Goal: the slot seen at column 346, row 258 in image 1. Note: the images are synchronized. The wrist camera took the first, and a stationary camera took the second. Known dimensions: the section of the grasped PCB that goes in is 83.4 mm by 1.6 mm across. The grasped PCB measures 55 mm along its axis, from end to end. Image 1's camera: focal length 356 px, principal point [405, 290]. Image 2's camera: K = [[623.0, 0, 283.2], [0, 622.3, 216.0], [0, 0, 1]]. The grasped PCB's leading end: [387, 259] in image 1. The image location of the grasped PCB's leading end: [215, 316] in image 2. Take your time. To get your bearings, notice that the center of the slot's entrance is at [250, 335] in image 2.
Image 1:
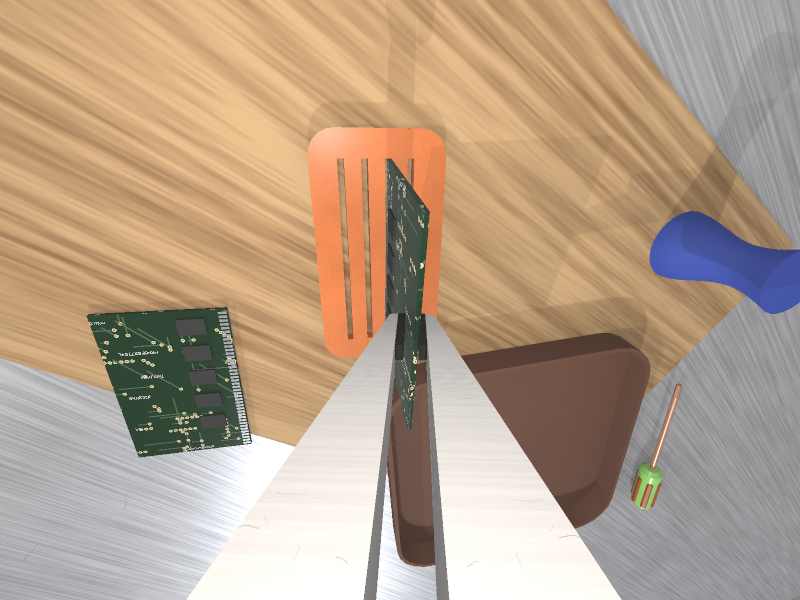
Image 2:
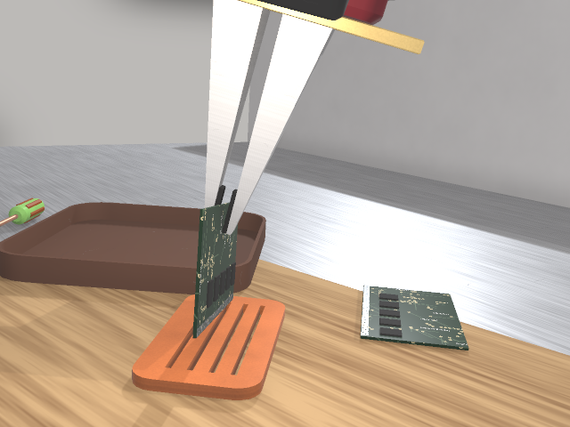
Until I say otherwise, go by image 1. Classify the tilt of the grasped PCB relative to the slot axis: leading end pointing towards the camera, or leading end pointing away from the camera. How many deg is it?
Towards, 8 degrees
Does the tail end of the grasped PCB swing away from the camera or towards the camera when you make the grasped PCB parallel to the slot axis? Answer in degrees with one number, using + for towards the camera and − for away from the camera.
8
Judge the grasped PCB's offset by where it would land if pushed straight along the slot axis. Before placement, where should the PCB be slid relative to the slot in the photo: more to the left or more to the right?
It should be slid more to the left.
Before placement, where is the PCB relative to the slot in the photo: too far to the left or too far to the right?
It's too far to the right.
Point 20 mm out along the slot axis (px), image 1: [348, 275]
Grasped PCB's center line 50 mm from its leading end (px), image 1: [412, 332]
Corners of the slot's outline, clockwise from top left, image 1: [336, 160], [343, 160], [353, 337], [347, 338]
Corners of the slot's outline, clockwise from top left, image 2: [260, 306], [265, 306], [237, 374], [230, 373]
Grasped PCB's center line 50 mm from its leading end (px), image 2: [221, 214]
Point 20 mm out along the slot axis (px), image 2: [252, 297]
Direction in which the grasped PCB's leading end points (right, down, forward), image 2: [-0.07, 0.99, 0.08]
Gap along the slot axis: 9.3 mm
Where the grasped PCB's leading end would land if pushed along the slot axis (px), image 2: [214, 333]
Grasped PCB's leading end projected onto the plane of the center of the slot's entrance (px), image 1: [384, 252]
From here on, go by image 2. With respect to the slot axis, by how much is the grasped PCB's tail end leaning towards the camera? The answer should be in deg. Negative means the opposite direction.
-8
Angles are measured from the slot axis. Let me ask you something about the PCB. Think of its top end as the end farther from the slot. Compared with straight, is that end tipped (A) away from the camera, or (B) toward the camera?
A
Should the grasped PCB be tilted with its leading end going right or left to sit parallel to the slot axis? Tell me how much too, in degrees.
Right, 1 degree
